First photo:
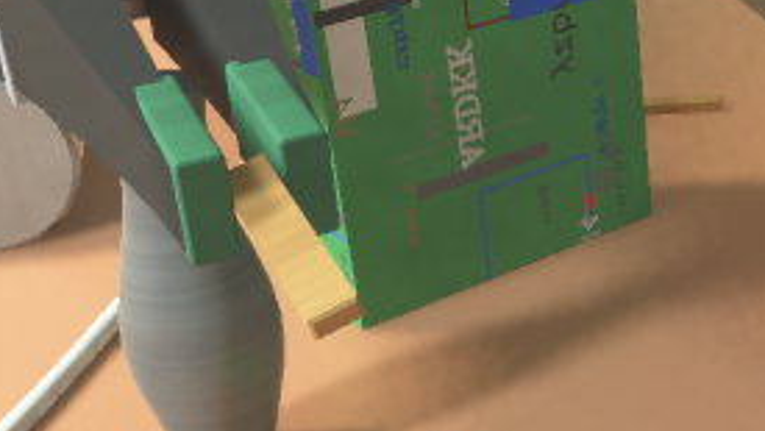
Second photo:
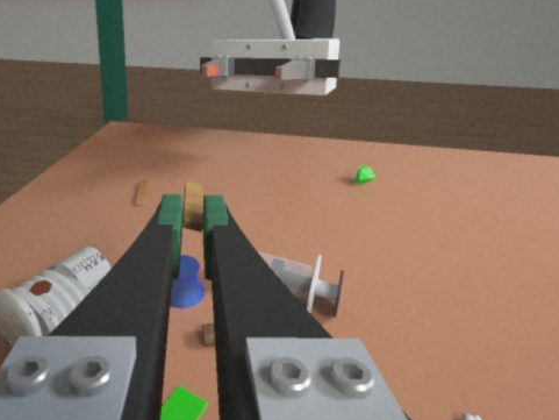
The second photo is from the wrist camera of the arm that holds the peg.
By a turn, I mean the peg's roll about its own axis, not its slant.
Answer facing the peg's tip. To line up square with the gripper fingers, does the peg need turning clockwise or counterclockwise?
clockwise
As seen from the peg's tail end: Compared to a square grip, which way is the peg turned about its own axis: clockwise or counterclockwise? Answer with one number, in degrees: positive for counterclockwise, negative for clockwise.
-15
